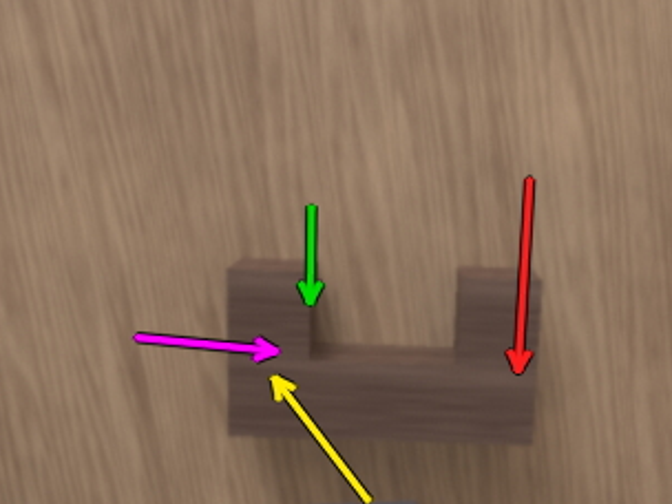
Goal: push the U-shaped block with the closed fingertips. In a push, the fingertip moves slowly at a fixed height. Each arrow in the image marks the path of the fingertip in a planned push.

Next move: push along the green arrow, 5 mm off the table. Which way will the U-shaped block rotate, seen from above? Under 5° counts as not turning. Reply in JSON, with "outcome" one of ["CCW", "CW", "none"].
{"outcome": "CCW"}
